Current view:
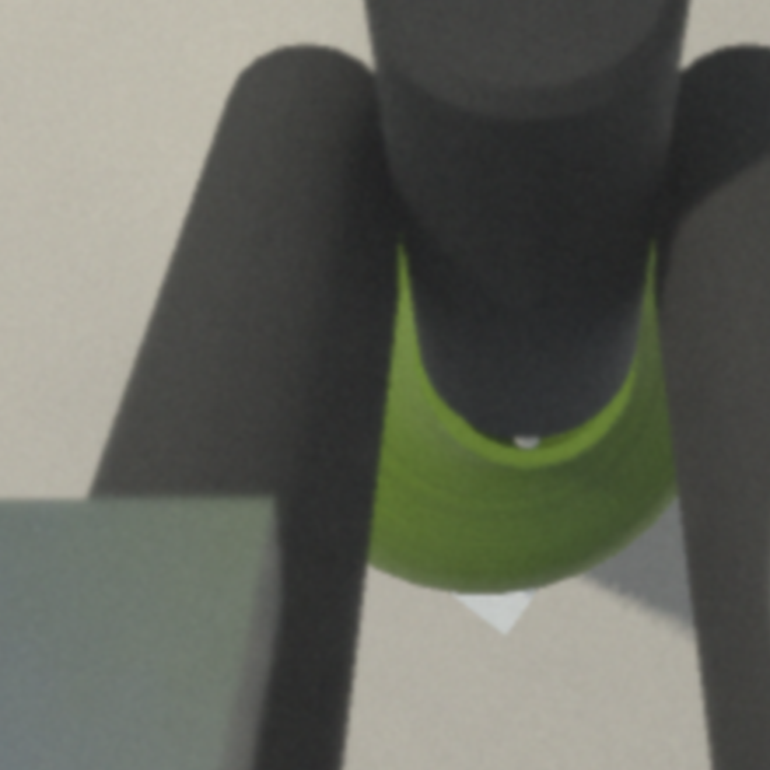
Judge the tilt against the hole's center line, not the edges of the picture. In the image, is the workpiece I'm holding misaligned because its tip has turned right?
Yes

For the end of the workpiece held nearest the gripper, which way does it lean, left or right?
left

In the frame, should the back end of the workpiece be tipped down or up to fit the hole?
down

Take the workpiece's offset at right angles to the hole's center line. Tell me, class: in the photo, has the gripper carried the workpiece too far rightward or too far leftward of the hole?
It has carried it too far leftward.

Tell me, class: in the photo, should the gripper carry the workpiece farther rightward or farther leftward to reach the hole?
It should carry it farther rightward.

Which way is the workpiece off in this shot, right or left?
It's off to the left.

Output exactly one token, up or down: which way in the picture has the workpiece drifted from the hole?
down

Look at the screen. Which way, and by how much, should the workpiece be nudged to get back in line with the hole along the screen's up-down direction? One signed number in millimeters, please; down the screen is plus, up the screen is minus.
-5.9 mm

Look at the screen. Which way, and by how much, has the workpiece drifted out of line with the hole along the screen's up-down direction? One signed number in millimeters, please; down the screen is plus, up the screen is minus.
+5.9 mm
